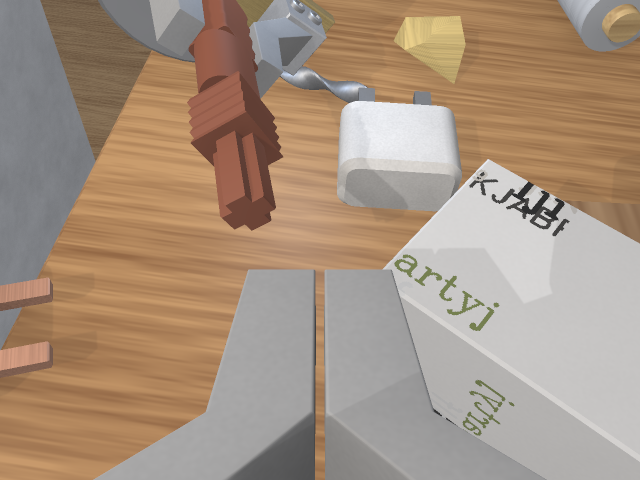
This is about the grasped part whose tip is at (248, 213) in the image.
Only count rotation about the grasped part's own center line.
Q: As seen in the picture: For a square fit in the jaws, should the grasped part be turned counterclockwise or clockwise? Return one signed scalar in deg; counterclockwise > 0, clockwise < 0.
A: 21.7
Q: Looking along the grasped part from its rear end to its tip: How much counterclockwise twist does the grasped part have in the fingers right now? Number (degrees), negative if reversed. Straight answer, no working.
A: 21.7
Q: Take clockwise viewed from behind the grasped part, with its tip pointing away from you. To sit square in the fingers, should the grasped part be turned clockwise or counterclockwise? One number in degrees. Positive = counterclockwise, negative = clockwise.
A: -21.7
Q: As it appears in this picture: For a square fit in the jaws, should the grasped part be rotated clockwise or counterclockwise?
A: Counterclockwise
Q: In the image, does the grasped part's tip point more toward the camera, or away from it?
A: Toward
